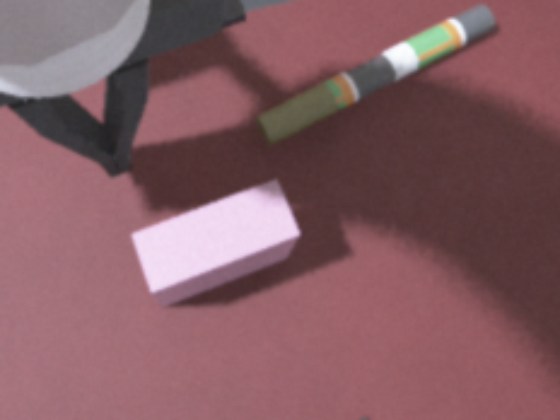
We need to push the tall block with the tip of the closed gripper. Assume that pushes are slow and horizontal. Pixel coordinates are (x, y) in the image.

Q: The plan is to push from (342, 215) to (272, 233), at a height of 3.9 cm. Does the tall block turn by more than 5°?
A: No

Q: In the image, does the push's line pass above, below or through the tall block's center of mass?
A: Through it

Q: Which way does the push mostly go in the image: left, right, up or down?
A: left
